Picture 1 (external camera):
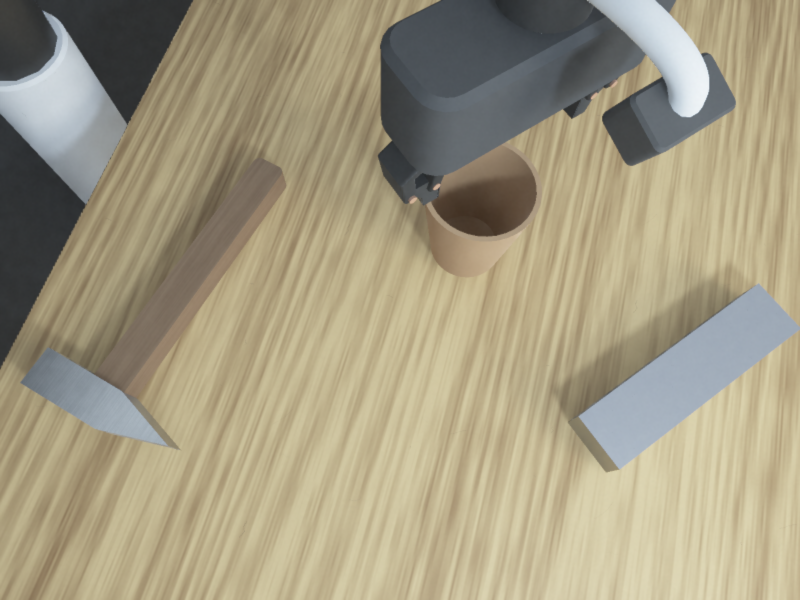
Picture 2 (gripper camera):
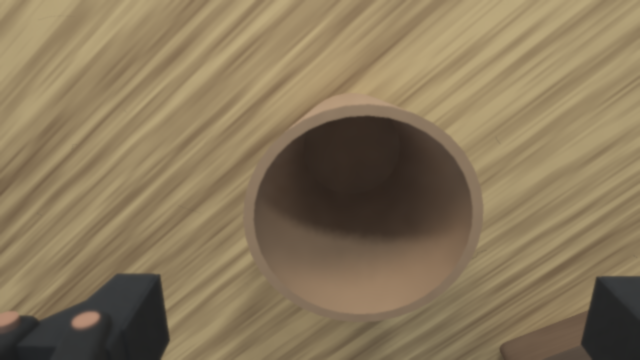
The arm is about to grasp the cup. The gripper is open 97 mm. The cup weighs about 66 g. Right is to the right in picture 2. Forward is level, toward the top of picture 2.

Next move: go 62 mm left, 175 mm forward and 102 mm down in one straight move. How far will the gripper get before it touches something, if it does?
All the way
